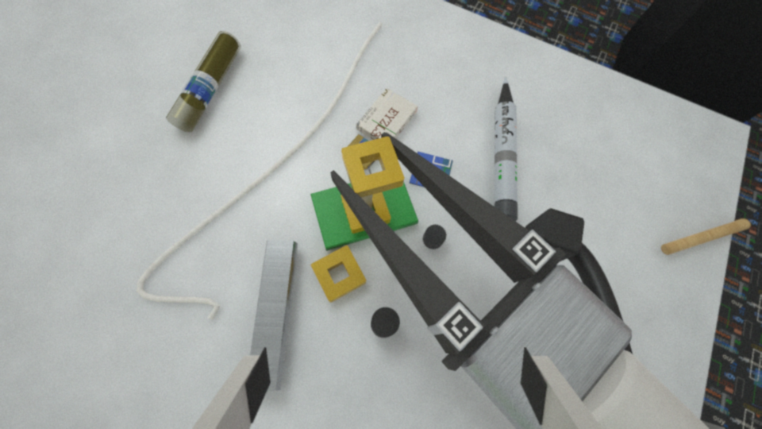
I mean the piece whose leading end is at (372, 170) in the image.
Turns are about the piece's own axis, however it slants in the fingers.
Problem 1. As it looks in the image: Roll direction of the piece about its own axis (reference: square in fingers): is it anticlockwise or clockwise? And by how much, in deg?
24 degrees clockwise
